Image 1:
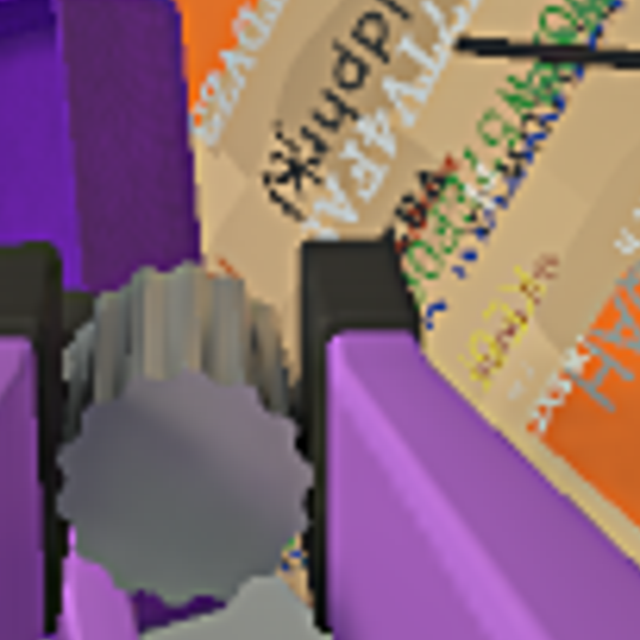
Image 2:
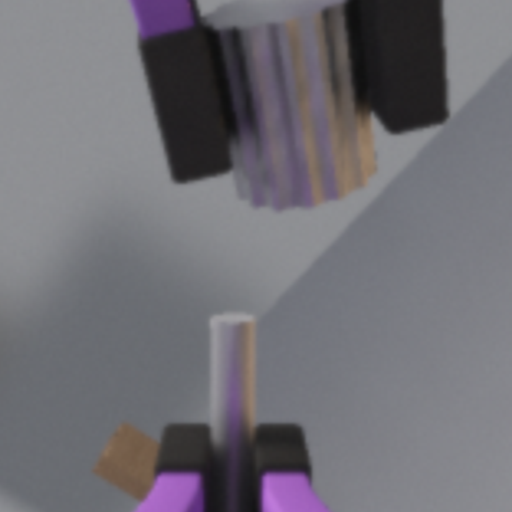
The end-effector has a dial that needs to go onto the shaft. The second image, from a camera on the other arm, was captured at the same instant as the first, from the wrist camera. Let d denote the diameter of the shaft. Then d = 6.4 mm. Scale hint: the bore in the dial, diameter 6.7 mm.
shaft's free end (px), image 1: (39, 365)
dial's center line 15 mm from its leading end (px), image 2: (288, 69)
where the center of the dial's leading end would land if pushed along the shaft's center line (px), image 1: (139, 350)
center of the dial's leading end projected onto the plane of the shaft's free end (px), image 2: (302, 316)
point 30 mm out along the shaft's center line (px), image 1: (88, 397)
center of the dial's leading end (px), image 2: (305, 179)
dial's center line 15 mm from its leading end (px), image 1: (182, 442)
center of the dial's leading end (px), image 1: (181, 367)
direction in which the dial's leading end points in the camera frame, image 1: [0.04, -0.29, 0.95]
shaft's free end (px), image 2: (233, 318)
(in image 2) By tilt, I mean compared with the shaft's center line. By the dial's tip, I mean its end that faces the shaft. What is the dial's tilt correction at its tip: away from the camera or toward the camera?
The tip needs 19° toward the camera.
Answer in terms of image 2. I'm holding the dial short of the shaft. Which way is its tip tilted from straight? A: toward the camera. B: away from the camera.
B
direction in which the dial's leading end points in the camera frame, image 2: [0.20, 0.79, 0.58]
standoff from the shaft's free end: 19.4 mm
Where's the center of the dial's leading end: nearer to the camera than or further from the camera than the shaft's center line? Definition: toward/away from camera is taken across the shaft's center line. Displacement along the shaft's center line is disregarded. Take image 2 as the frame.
further
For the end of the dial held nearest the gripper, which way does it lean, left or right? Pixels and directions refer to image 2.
left
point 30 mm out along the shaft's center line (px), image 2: (233, 97)
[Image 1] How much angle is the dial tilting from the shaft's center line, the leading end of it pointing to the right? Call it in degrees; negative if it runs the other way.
+11
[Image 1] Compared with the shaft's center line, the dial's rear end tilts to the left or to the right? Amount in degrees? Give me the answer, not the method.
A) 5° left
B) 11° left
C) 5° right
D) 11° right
B
